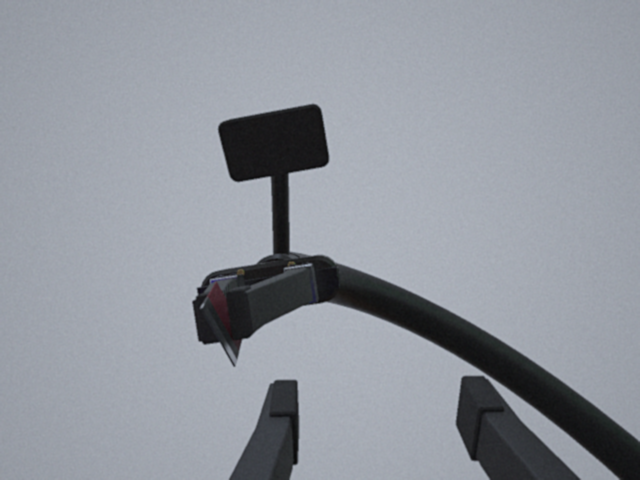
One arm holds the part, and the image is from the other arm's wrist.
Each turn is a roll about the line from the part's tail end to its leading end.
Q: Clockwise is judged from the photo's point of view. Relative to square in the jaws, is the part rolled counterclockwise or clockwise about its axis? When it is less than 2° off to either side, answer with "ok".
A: Counterclockwise
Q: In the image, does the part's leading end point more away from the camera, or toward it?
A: Toward
